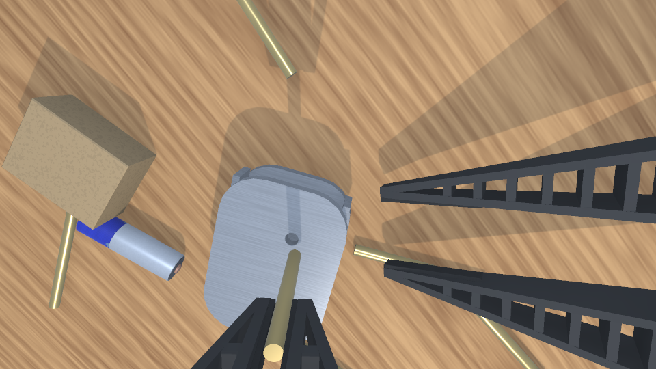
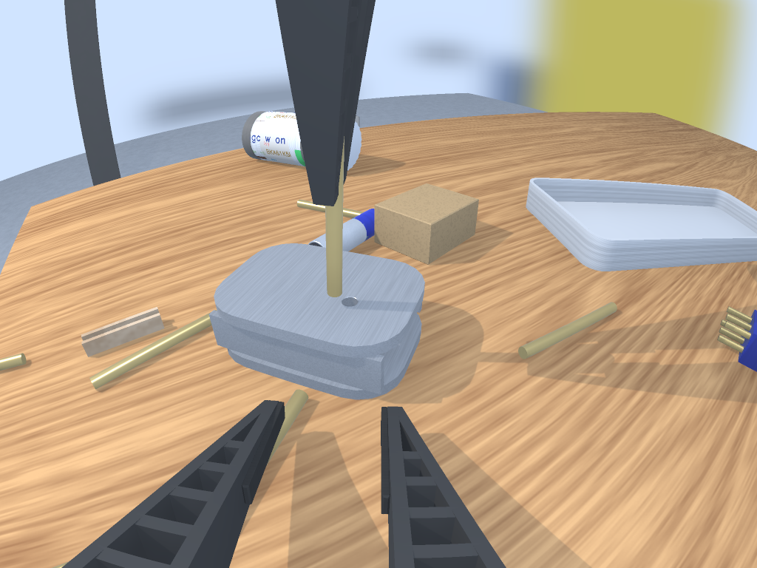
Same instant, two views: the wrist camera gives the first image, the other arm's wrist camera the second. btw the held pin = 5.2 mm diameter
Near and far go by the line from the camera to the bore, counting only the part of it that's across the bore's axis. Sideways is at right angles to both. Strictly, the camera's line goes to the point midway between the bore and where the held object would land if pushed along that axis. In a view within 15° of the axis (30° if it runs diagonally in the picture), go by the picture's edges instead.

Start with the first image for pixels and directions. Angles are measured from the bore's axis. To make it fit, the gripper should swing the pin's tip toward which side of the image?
Right
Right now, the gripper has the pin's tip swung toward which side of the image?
Left
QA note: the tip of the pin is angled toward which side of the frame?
Left
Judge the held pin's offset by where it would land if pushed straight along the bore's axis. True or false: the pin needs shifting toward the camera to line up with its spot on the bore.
True
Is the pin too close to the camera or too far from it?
Too far
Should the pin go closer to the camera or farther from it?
Closer
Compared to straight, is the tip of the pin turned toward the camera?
No
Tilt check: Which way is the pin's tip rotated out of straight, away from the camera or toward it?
The tip is rotated 6° away from the camera.
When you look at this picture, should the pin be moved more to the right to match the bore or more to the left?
left
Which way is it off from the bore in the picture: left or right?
Right
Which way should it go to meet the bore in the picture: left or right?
Left
